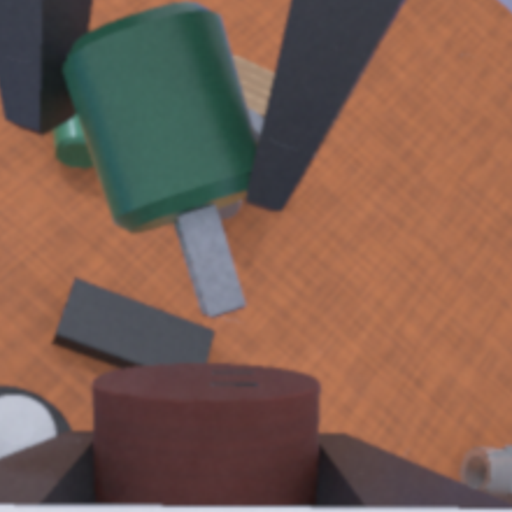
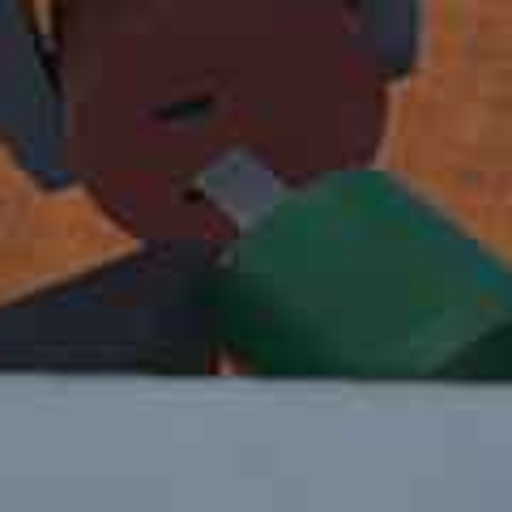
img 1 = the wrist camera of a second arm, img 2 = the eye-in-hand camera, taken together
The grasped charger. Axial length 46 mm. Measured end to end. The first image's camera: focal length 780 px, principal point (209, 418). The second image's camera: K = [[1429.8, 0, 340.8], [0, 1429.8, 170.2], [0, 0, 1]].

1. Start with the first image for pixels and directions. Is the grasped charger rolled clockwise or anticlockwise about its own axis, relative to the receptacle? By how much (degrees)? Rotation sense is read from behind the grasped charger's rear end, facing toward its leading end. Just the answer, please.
6° anticlockwise
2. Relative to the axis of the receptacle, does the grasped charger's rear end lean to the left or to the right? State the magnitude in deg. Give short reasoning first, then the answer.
Leading end at (223, 312)
30 mm back along its center line: (168, 136)
If it were straight, that would be at (225, 126)
The difference has a component of 56.6 px to the left
At about 6.11 px/mm, that's 56.6 / 6.11 = 9.3 mm
Its rear end leans asin(9.3 / 30) = 18° that way, so its leading end points to the right
Answer: 18° left
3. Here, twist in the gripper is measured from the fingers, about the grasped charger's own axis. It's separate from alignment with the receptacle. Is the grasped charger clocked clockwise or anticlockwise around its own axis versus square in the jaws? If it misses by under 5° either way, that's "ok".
Anticlockwise
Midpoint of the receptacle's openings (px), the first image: (233, 377)
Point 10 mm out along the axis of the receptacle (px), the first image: (234, 320)
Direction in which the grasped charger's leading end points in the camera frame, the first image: [0.30, 0.94, 0.18]
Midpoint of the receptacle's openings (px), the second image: (200, 151)
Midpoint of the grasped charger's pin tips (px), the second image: (235, 203)
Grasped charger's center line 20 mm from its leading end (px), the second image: (328, 290)
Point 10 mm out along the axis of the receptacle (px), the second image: (216, 198)
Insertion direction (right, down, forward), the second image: [-0.26, -0.55, 0.79]
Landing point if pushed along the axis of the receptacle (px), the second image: (216, 149)
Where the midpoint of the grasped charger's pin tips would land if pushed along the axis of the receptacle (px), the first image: (222, 377)
